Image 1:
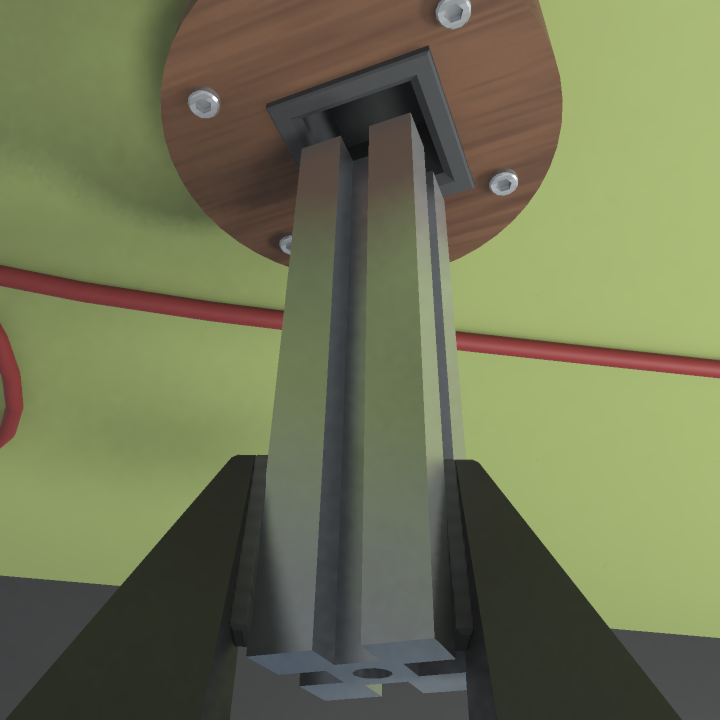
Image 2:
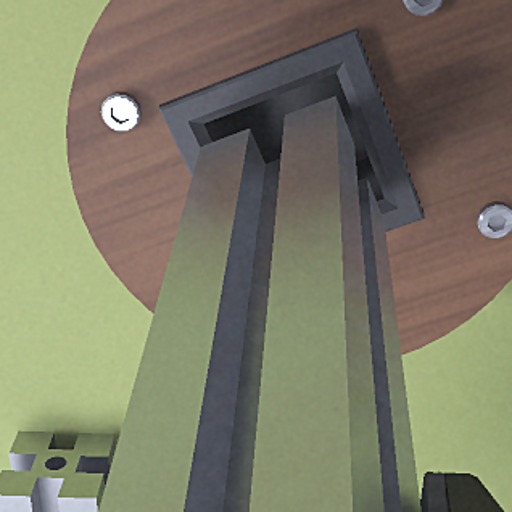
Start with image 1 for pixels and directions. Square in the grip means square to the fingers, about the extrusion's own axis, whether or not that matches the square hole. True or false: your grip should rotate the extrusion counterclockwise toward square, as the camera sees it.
False
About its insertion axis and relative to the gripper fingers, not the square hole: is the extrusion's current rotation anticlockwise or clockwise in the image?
anticlockwise
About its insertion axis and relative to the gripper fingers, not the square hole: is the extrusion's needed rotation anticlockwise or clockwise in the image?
clockwise
